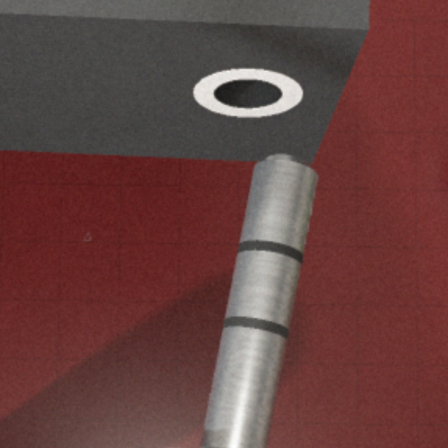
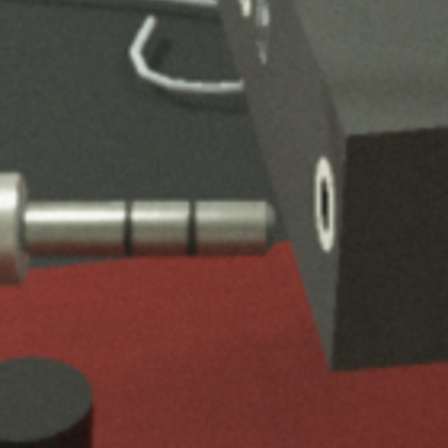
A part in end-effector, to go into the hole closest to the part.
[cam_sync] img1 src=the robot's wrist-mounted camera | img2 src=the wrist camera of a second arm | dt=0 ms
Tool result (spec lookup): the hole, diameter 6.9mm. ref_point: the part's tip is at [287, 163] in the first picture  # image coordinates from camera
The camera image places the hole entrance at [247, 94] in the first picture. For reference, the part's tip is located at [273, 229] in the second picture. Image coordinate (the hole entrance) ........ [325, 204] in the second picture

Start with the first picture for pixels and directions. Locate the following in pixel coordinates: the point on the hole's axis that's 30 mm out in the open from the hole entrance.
[236, 394]

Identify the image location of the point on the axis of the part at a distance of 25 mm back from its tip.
[240, 411]

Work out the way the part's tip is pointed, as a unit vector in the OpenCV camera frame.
[0.19, -0.97, 0.11]

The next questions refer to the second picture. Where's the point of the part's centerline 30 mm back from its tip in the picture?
[21, 230]

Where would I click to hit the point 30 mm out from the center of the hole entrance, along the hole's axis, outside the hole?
[76, 227]

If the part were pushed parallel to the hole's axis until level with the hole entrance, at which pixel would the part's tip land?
[331, 223]

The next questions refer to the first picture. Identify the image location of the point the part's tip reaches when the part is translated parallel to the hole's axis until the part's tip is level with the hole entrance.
[290, 96]

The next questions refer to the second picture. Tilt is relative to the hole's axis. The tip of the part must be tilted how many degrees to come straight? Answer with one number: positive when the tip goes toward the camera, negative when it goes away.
-7.1°

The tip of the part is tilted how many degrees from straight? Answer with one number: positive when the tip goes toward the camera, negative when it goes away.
+7.1°

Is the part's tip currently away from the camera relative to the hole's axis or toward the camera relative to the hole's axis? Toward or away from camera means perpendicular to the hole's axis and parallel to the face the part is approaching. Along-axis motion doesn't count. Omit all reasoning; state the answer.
toward

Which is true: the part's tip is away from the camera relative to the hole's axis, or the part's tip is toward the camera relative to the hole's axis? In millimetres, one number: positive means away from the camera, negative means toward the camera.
-4

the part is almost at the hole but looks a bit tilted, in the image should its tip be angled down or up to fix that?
its tip should be angled up.

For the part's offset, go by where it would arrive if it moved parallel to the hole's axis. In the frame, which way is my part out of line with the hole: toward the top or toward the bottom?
bottom

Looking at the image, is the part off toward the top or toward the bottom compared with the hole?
It's off toward the bottom of the image.
